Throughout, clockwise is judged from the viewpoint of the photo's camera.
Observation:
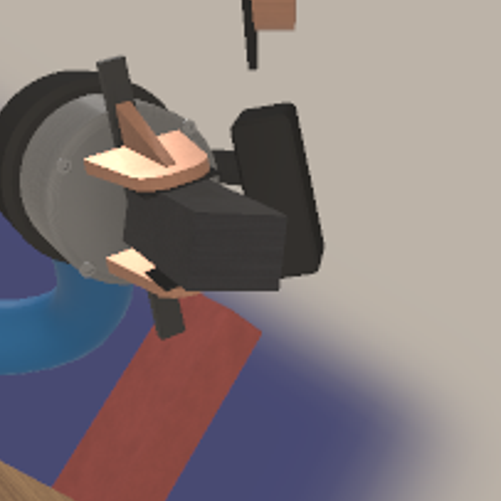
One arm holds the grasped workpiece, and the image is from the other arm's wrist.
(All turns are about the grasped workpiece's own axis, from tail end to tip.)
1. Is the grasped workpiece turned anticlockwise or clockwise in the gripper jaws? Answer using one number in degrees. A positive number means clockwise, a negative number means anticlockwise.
+20.4
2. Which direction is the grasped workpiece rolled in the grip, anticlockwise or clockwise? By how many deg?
20.4° clockwise
